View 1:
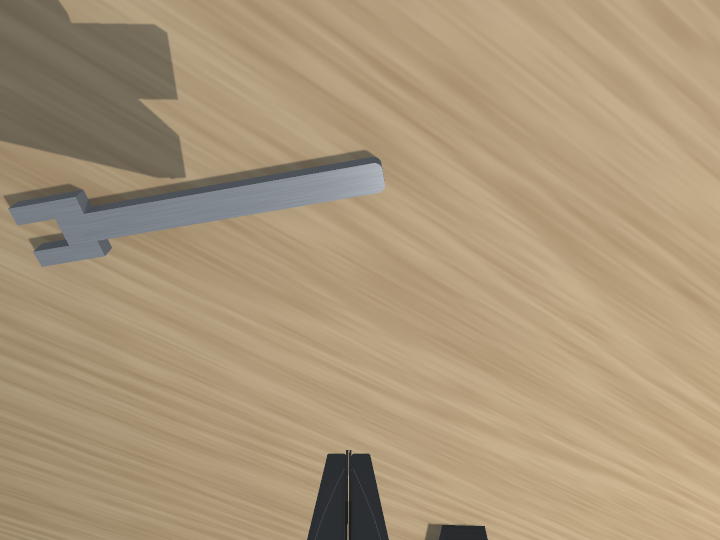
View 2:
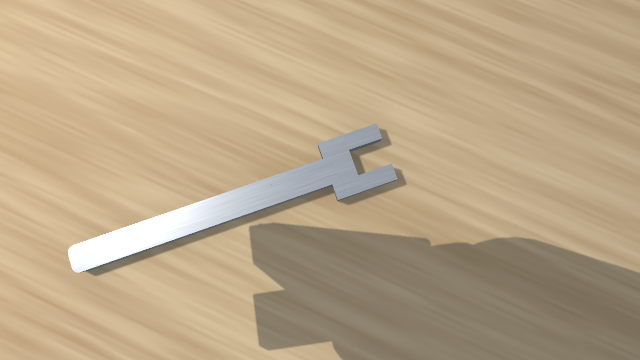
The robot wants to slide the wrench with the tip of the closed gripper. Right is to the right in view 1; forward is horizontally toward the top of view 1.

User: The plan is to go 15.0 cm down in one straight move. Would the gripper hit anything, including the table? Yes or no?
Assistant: Yes
